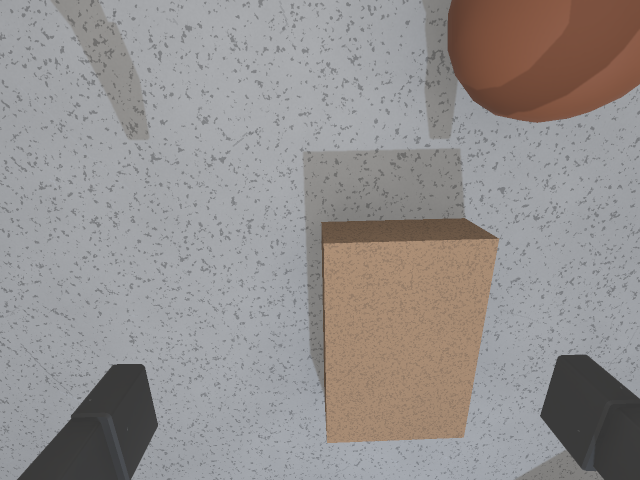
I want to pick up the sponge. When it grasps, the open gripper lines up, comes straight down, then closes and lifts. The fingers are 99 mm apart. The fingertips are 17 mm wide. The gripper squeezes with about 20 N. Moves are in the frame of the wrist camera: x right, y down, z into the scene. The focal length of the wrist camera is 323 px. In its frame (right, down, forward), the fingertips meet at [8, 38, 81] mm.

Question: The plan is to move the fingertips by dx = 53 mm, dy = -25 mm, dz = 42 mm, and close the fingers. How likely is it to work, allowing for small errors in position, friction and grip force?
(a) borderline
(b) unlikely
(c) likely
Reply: b

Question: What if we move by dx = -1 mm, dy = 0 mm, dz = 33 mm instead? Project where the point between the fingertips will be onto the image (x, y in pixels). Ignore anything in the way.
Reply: [341, 346]

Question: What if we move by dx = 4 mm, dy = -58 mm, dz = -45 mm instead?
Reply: [434, 57]
